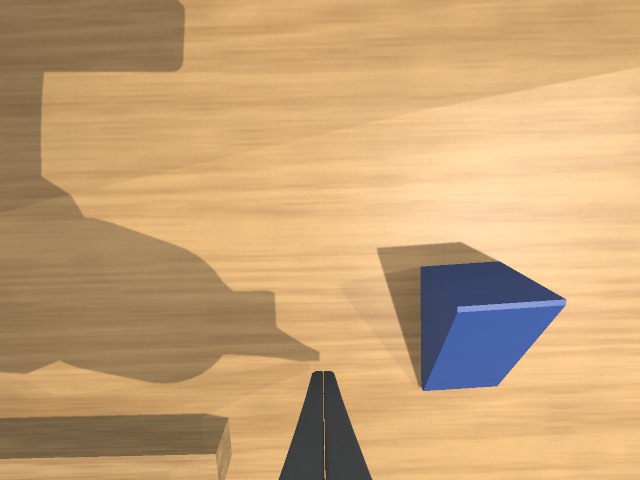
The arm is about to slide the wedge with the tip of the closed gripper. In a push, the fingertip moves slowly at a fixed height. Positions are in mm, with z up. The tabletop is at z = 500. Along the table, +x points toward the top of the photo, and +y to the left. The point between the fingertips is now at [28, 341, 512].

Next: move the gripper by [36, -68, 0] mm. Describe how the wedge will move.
It slides, and turns clockwise by about 30° (seen from above).

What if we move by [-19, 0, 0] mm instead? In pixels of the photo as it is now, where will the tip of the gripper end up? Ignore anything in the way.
[323, 412]

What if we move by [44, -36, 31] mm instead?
[436, 311]

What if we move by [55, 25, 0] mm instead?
[260, 254]
